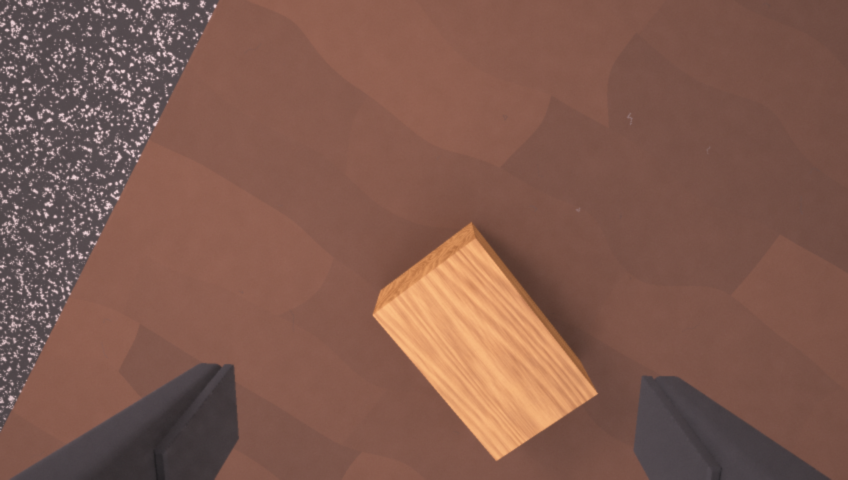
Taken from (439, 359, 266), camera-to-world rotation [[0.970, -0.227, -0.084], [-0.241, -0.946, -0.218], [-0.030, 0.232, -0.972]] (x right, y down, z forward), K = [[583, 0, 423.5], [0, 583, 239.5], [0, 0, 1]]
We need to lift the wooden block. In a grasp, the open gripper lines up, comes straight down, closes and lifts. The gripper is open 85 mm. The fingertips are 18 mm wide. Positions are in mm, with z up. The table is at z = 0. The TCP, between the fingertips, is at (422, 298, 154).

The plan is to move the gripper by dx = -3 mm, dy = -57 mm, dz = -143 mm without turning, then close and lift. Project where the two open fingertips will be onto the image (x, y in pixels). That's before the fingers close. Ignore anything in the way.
(371, 358) and (551, 363)

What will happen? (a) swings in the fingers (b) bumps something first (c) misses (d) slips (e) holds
b
